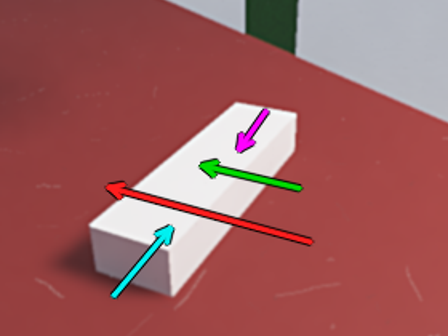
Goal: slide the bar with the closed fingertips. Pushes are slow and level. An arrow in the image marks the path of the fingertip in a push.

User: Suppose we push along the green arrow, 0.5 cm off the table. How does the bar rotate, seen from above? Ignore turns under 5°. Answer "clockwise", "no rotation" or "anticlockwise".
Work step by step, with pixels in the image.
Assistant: The push goes from (299, 188) to (202, 165).
In the image, it goes mostly left.
The center of mass is at (210, 180). Projected to the push's height, it's at (211, 189).
The push's line passes above the center of mass.
Pushing left, above the center of mass, turns it counterclockwise.
Answer: anticlockwise
